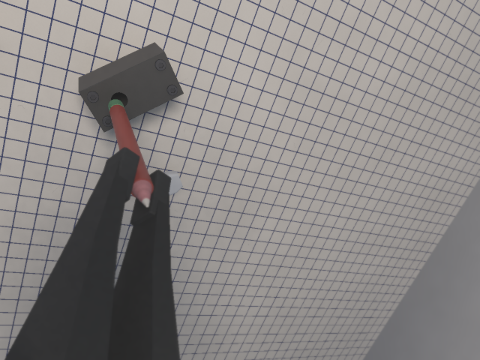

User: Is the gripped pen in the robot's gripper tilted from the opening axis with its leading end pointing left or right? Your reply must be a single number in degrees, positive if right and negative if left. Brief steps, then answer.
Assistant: Leading end at (115, 105)
50 mm back along its center line: (126, 138)
If it were straight, that would be at (124, 137)
The difference has a component of 1.4 px right
At about 2.22 px/mm, that's 1.4 / 2.22 = 0.6 mm
Its rear end leans asin(0.6 / 50) = 1° that way, so its leading end points left
=> -1

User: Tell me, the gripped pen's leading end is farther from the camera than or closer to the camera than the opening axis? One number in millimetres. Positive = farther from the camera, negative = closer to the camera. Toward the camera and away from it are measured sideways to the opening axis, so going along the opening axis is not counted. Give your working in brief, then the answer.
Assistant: Leading end at (115, 105), opening at (119, 100)
Gap along the axis ≈ 3.0 mm
Pushed straight in, it lands at (115, 104)
Its miss has a component of 2.9 px farther from the camera
Scale that way ≈ 1.72 px/mm
Offset = 2.9 / 1.72 = 1.7 mm
=> 1.7

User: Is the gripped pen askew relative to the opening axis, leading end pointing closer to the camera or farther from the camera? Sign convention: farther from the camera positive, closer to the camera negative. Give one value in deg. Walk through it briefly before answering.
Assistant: If it were straight, the gripped pen would be seen about 17° from end-on
It's seen about 18° from end-on
Its rear end leans 18 - 17 = 1° farther from the camera, so its leading end points closer to the camera
=> -1

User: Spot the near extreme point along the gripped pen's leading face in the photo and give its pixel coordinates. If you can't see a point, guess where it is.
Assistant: (114, 100)

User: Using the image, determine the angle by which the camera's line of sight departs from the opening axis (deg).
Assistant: 16
